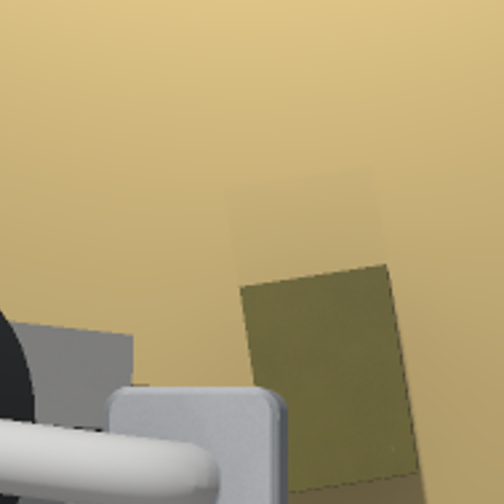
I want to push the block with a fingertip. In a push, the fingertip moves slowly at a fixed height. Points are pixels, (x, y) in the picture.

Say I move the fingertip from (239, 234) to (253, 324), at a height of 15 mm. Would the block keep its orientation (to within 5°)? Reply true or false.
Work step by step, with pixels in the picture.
In the picture, it goes mostly down.
The center of mass is at (331, 381).
The push's line passes left of the center of mass.
Pushing down, left of the center of mass, turns it counterclockwise.
Answer: false
